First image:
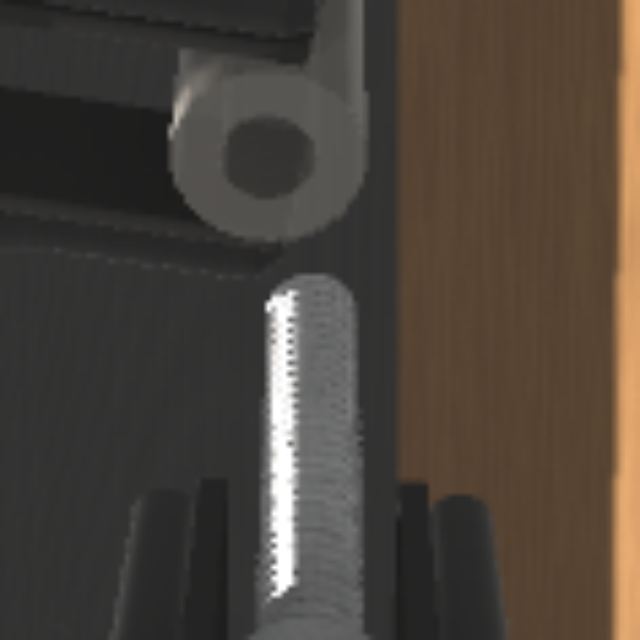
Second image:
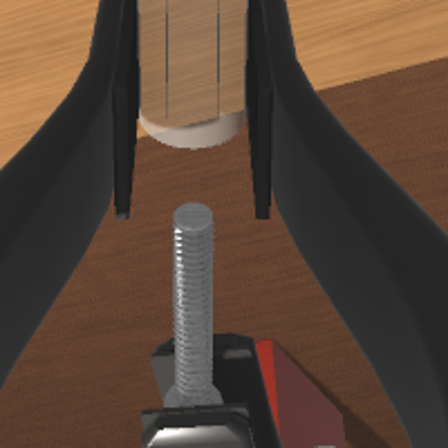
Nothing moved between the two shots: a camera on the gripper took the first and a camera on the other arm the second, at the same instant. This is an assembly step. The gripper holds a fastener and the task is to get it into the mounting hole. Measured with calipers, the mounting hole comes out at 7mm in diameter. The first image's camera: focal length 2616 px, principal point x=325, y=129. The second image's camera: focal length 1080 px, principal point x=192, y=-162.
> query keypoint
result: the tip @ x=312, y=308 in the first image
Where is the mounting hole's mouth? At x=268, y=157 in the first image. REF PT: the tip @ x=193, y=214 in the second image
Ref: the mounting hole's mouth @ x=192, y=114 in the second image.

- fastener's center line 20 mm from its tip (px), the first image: x=310, y=489
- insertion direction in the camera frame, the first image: [0.00, -0.48, 0.87]
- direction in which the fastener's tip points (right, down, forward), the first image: [0.00, -0.48, 0.87]
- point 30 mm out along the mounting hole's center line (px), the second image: x=192, y=285
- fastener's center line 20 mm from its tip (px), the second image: x=193, y=319
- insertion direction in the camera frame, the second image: [0.00, -0.93, -0.38]
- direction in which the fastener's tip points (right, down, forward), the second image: [0.00, -0.93, -0.38]
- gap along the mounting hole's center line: 2.00 cm
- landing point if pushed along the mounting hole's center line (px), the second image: x=193, y=99
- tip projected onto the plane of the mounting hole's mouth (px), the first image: x=313, y=160
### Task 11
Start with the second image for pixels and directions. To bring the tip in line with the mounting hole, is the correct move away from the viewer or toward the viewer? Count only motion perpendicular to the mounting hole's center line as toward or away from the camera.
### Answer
toward
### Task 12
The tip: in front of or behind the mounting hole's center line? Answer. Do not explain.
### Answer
behind
